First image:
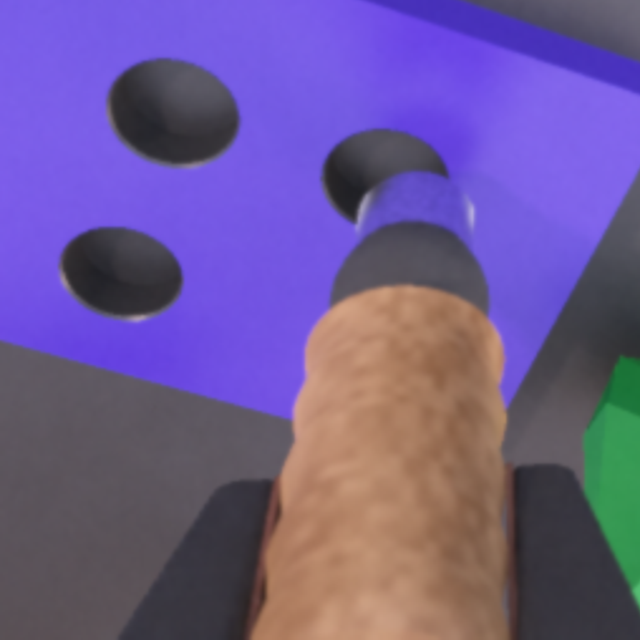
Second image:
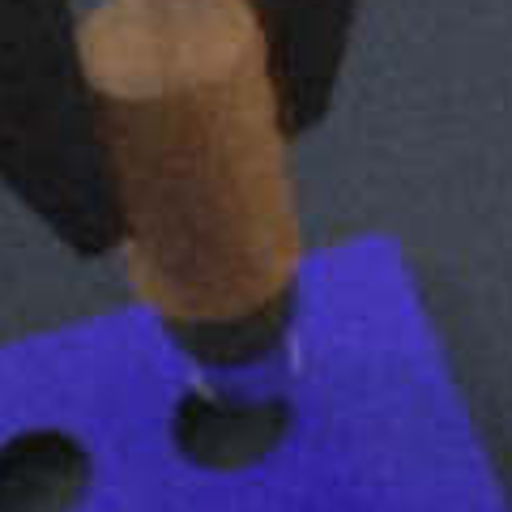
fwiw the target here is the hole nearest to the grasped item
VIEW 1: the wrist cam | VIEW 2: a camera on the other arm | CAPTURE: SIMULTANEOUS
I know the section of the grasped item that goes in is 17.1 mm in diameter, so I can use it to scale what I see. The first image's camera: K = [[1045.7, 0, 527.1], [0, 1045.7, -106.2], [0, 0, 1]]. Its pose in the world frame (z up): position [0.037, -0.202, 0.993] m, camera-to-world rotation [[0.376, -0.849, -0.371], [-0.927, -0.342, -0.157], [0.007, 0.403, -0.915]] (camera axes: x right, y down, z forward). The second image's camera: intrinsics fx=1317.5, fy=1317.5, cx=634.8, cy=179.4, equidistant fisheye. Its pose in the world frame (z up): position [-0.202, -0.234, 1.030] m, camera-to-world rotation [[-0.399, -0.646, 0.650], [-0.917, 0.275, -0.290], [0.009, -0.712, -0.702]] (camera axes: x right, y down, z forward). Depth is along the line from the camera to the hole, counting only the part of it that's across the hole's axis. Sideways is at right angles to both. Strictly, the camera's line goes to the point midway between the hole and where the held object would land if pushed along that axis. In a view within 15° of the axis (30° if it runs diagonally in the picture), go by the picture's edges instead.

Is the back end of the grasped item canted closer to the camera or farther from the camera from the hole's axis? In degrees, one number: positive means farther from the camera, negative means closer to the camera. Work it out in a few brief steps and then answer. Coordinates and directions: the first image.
If it were straight, the grasped item would be seen about 41° from end-on
It's seen about 42° from end-on
Its back end leans 42 - 41 = 1° farther from the camera, so its tip points closer to the camera
=> 1

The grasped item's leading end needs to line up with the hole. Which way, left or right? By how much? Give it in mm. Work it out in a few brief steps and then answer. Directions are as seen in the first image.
Tip at (417, 215), hole at (385, 181)
Gap along the axis ≈ 8.1 mm
Pushed straight in, it lands at (421, 179)
Its miss has a component of 35.8 px right
Scale that way ≈ 6.43 px/mm
Offset = 35.8 / 6.43 = 5.6 mm
=> Left, 5.6 mm

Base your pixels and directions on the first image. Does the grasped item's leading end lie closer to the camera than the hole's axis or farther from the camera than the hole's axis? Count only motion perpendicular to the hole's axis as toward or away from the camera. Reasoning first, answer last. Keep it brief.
The first image: tip at (417, 215), hole at (385, 181)
The second image: tip at (246, 367), hole at (230, 419)
Let g be the gap along the axis, d the offset away from the first image's camera, and s the offset to the right in the first image
s ≈ 5.6 mm
In the first image it looks 4.0 mm out along the axis: 0.64 g + 0.77 d - 0.02 s = 4.0
In the second image it looks 6.6 mm out along the axis: 0.62 g - 0.78 d + 0.1 s = 6.6
Solving: g = 8.0 mm, d = -1.3 mm
=> Closer

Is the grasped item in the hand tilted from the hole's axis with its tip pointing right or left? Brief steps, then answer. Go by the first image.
Tip at (417, 215)
50 mm back along its center line: (390, 545)
If it were straight, that would be at (374, 540)
The difference has a component of 16.5 px right
At about 9.5 px/mm, that's 16.5 / 9.5 = 1.7 mm
Its back end leans asin(1.7 / 50) = 2° that way, so its tip points left
=> Left
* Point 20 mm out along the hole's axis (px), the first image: (368, 276)
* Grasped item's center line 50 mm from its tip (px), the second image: (182, 127)
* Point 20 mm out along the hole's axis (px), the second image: (200, 340)
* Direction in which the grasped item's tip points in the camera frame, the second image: [-0.05, 0.72, 0.69]
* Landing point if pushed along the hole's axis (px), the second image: (257, 397)

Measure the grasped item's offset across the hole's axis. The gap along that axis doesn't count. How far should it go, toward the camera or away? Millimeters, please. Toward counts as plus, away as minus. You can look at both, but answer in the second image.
+2.2 mm

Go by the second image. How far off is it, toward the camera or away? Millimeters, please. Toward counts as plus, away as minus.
-2.2 mm
